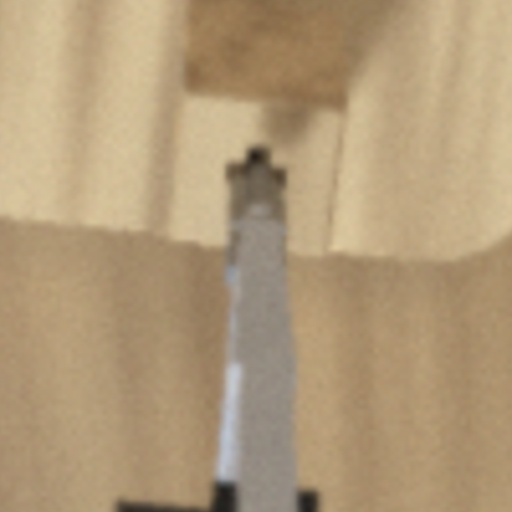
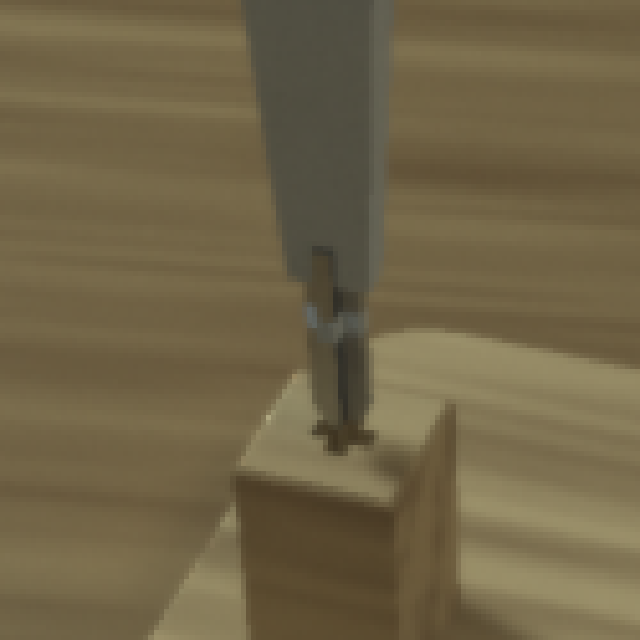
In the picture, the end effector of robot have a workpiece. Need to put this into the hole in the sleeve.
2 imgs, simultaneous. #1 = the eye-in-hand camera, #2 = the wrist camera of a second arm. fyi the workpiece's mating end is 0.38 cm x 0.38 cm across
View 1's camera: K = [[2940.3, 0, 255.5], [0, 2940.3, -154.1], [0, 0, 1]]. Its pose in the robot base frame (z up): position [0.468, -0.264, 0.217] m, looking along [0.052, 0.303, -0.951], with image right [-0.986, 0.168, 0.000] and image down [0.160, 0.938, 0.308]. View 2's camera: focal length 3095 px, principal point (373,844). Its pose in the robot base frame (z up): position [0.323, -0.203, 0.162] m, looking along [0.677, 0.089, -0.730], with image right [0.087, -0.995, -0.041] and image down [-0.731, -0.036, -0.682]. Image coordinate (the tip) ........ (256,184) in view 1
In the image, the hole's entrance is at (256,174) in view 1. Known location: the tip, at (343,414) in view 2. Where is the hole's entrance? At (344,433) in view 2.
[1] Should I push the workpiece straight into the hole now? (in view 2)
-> Yes. It's lined up and straight, so guide it straight in.
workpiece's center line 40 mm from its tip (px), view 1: (256,485)
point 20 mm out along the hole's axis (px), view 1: (256,307)
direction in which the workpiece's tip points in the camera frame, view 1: [0.00, -0.31, 0.95]
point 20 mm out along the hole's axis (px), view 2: (328,181)
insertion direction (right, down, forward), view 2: [0.04, 0.68, 0.73]
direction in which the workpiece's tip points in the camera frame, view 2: [0.04, 0.68, 0.73]
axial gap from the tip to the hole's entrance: 1.6 mm
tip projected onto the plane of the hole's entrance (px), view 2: (344,433)
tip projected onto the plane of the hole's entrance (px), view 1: (256,174)
